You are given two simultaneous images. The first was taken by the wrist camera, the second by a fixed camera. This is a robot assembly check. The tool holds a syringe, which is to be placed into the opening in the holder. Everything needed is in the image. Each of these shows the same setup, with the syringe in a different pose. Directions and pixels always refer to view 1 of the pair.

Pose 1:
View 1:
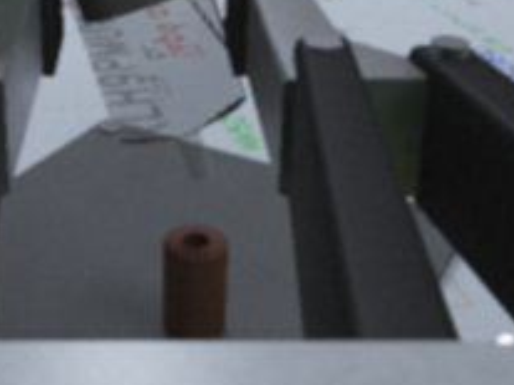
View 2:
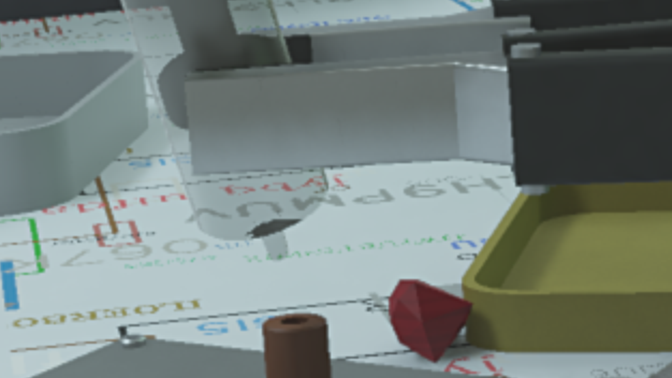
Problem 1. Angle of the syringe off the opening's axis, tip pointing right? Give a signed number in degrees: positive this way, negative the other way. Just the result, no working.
+19
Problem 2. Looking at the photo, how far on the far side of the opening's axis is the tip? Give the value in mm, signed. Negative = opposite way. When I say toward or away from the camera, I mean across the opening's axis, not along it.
+1.8
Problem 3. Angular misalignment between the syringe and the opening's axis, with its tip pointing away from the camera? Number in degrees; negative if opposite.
-9
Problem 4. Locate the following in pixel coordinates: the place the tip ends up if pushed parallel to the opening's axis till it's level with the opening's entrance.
[201, 234]

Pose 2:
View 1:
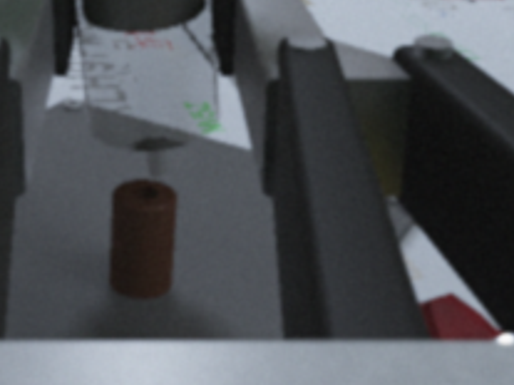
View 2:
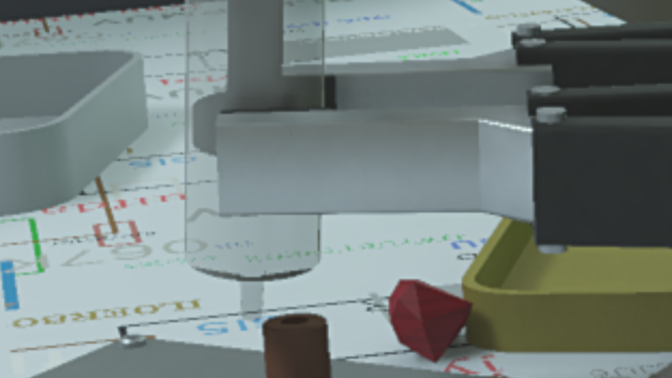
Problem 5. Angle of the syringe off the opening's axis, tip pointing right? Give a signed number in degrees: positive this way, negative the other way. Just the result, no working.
+7
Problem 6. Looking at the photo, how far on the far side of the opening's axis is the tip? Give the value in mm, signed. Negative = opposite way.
+7.7
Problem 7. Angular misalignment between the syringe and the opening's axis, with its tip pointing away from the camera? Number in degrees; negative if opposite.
+6
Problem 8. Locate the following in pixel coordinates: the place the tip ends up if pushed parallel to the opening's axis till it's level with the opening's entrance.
[158, 174]

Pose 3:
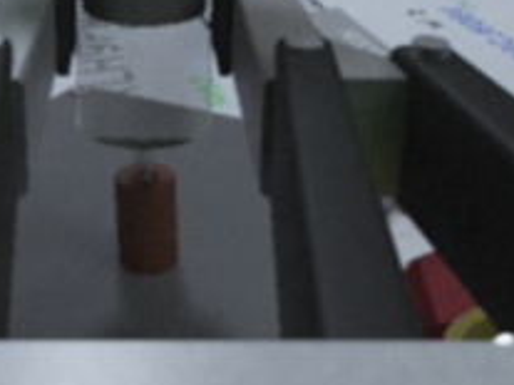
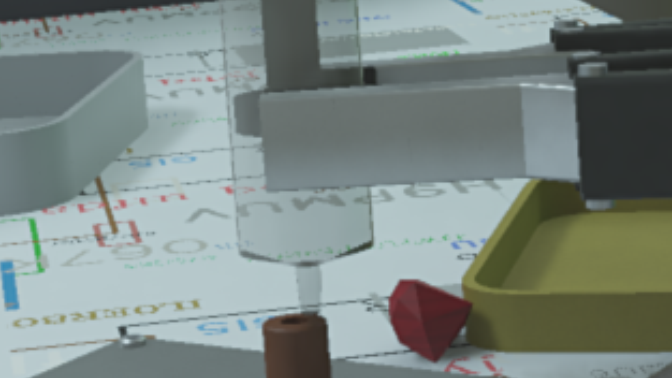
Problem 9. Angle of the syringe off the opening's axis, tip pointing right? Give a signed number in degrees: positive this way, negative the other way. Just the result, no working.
-2
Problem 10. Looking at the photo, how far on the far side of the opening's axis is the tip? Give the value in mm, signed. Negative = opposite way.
-3.0
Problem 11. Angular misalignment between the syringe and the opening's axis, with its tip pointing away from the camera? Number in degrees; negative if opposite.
0
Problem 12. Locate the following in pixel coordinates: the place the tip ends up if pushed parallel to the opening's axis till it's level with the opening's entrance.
[144, 183]
